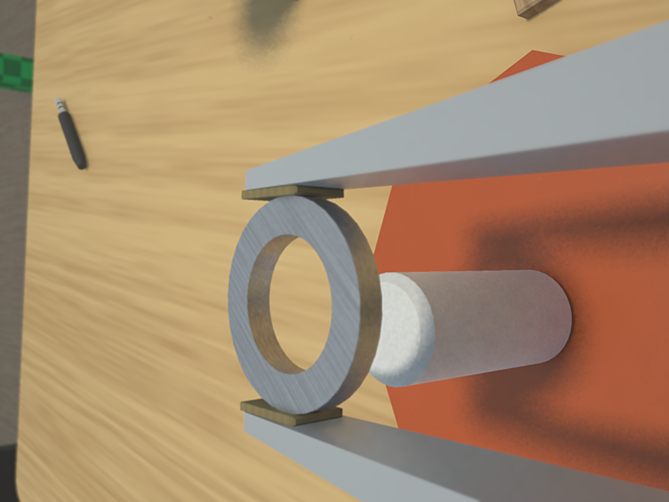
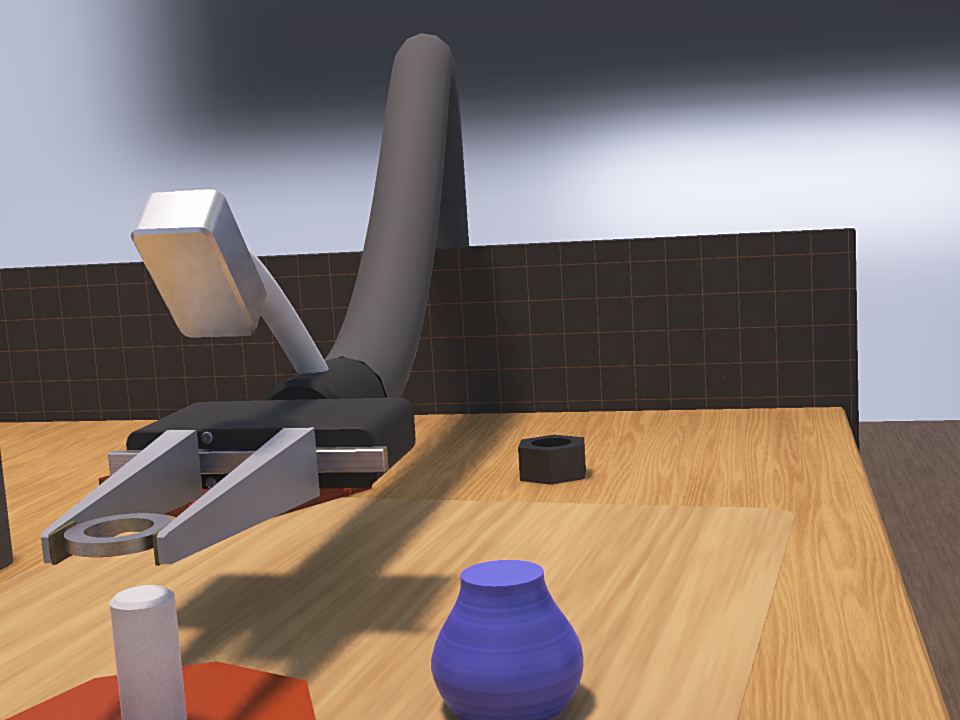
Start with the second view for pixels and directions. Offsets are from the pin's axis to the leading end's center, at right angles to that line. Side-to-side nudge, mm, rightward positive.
5 mm
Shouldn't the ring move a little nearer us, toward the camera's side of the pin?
Yes
